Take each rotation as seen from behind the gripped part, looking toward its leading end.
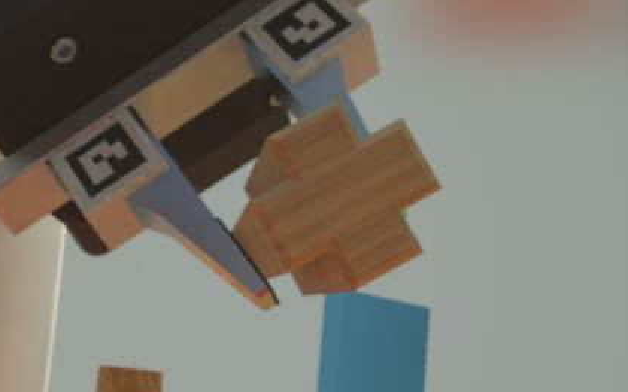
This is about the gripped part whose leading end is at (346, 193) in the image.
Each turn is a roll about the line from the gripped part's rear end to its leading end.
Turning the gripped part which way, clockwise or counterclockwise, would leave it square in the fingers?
Clockwise
